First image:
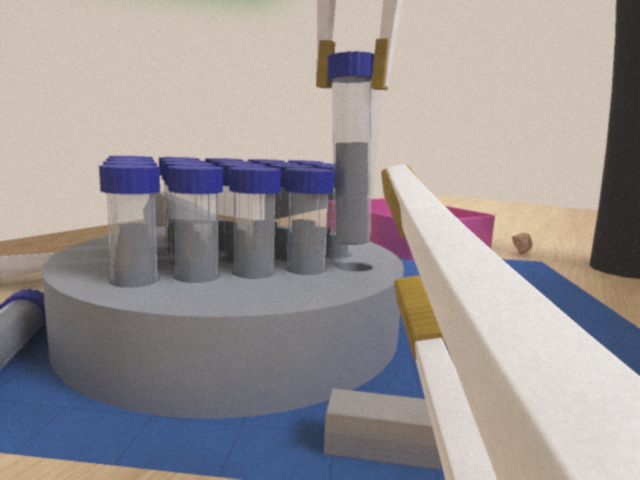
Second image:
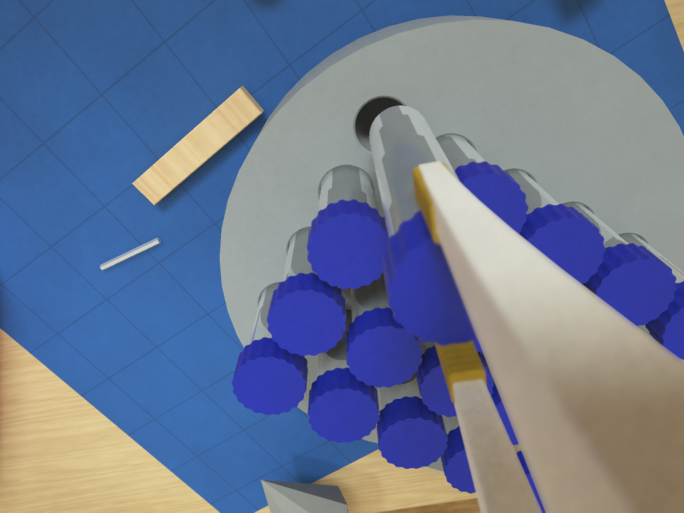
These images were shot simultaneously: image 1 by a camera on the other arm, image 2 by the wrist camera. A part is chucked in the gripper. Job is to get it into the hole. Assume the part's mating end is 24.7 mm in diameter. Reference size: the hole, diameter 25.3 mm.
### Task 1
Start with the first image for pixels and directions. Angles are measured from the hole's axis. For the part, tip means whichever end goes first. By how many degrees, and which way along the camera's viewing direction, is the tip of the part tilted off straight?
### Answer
2° toward the camera
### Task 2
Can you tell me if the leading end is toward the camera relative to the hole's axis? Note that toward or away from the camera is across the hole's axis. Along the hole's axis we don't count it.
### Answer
yes
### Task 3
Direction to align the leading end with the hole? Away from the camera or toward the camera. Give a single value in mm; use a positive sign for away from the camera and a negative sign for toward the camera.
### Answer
4
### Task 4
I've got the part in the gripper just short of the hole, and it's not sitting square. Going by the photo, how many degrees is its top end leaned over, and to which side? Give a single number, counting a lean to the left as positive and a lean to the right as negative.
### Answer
3°
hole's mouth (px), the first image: [353, 266]
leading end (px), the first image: [351, 241]
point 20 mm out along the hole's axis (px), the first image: [355, 237]
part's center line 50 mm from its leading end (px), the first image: [351, 166]
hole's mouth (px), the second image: [383, 126]
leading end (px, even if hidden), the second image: [398, 134]
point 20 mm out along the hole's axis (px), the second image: [387, 137]
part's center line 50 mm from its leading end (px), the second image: [415, 179]
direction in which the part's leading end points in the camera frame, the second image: [-0.02, -0.50, 0.87]
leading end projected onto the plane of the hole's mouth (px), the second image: [394, 125]
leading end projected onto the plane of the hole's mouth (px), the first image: [350, 267]
